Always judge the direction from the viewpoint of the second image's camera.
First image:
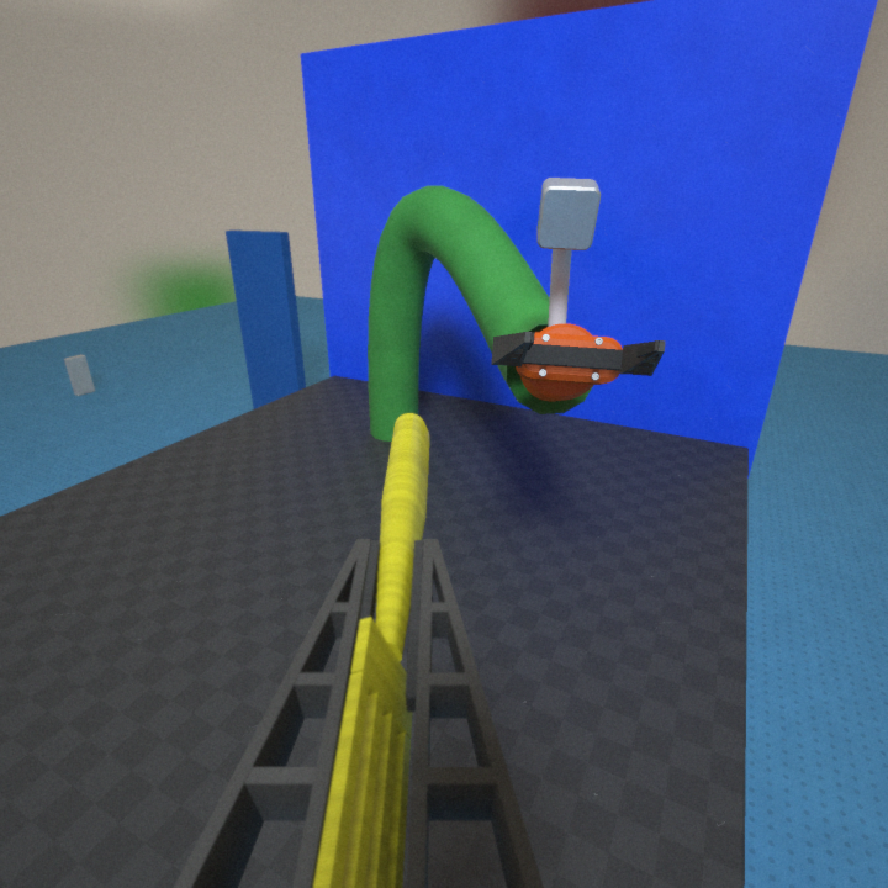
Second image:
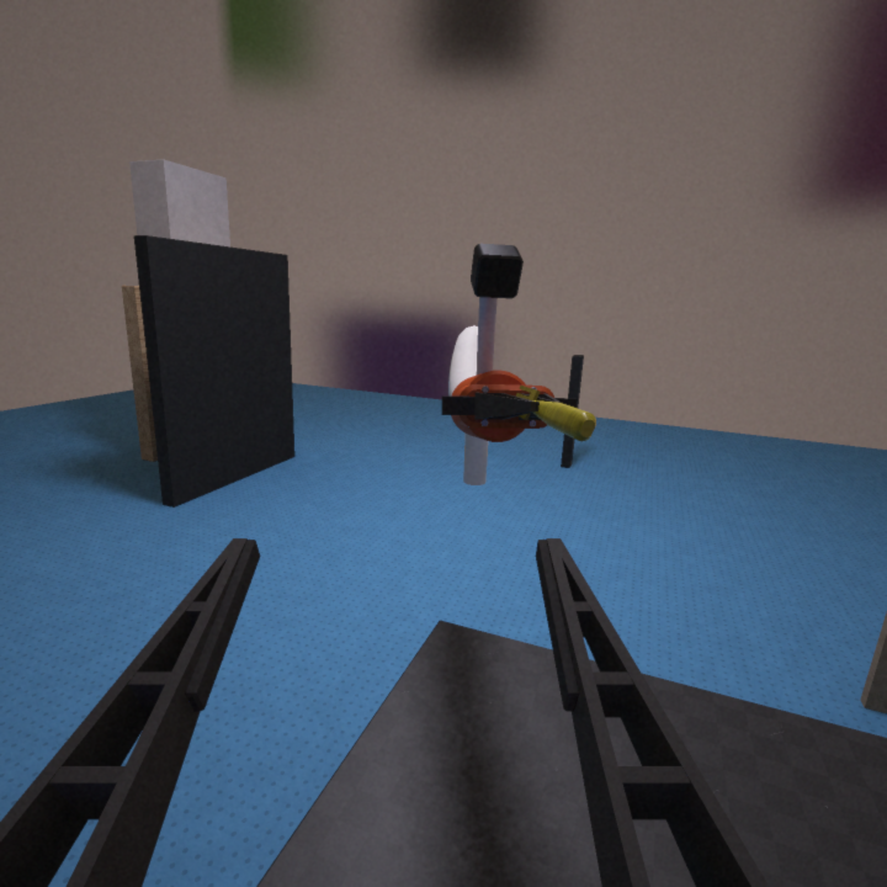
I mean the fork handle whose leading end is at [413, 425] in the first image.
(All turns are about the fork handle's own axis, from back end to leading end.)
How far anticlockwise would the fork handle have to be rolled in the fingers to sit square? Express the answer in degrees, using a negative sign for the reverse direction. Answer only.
21
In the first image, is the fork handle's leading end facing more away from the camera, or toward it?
away
